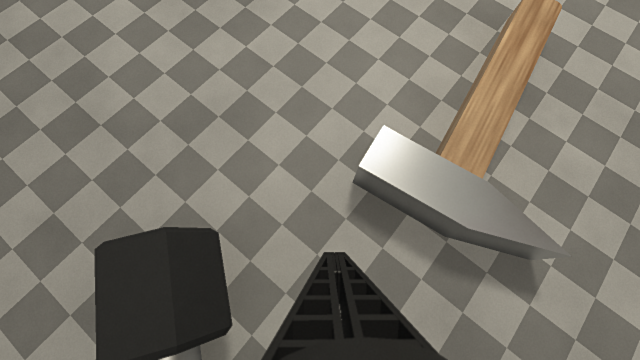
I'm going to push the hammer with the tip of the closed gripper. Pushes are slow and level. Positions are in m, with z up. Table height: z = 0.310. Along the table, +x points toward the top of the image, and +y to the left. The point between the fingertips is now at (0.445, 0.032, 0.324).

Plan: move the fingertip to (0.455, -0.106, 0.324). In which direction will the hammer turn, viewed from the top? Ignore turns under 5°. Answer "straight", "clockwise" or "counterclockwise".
counterclockwise

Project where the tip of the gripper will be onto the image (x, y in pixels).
(601, 245)

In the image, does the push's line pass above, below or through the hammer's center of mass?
Below it

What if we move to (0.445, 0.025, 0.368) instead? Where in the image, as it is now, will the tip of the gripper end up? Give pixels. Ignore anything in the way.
(362, 261)

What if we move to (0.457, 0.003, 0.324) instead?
(390, 241)

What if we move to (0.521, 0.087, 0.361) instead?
(217, 89)

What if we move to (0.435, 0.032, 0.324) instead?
(334, 286)

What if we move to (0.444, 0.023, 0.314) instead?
(350, 268)
